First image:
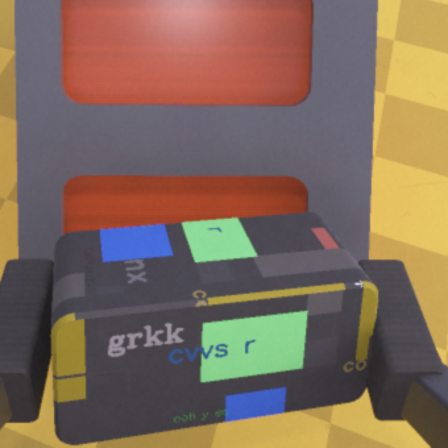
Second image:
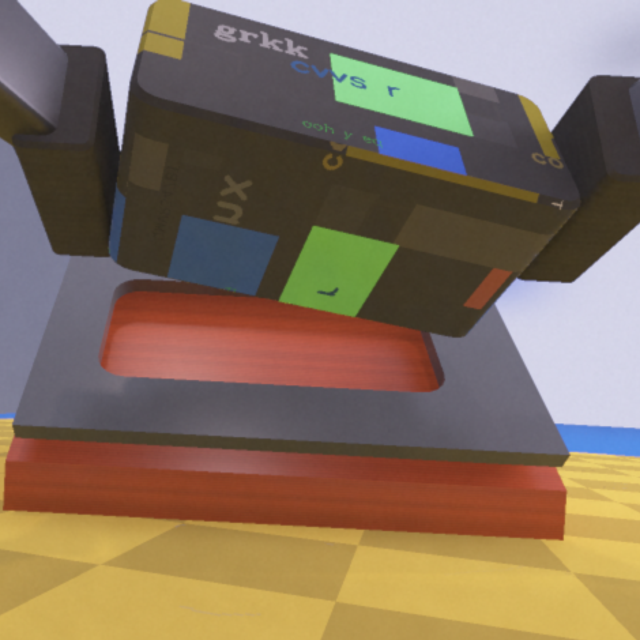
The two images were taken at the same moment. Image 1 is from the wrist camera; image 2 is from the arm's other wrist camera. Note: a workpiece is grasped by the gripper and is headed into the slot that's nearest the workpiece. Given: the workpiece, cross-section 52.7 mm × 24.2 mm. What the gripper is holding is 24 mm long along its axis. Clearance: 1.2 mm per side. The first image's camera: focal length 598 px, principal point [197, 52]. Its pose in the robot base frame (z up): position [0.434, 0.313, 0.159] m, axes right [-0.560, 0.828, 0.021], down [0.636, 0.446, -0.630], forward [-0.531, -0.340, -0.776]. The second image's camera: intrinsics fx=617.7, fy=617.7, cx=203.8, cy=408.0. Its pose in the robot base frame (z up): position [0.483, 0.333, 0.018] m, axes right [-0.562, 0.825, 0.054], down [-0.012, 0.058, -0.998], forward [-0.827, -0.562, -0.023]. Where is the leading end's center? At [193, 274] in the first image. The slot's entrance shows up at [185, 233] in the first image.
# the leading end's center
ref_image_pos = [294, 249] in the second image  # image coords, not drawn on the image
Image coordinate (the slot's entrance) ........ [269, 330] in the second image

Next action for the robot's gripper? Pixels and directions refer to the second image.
Swing the workpiece's back end 12.1 degrees left and 8.3 degrees to the far side, pivoting on its leading end. Shift the workpiece 2 mm left and 1 mm to the far side. Then guide it straight in.
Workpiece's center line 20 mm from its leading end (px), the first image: [217, 347]
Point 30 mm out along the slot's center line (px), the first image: [184, 300]
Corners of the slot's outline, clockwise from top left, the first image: [61, 175], [309, 176], [306, 291], [62, 290]
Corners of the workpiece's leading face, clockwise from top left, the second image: [132, 163], [440, 236], [466, 340], [110, 266]
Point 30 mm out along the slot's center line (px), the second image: [295, 153]
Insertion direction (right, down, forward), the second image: [-0.04, 0.70, 0.71]
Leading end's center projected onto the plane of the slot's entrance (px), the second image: [279, 337]
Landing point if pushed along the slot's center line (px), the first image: [192, 241]
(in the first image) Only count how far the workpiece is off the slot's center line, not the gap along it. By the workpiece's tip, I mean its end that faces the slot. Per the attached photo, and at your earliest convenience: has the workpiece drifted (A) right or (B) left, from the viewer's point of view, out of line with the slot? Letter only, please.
A
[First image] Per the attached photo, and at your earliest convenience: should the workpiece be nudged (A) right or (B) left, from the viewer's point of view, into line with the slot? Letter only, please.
B
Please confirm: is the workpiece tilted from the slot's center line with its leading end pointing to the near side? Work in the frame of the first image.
Yes
